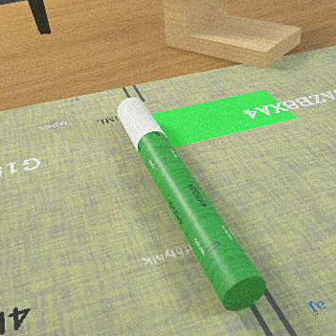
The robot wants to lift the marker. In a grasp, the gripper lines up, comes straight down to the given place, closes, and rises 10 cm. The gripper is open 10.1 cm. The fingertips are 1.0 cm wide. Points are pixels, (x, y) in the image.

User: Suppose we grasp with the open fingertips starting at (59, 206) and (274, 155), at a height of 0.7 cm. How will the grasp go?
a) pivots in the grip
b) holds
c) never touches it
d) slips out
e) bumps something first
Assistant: b
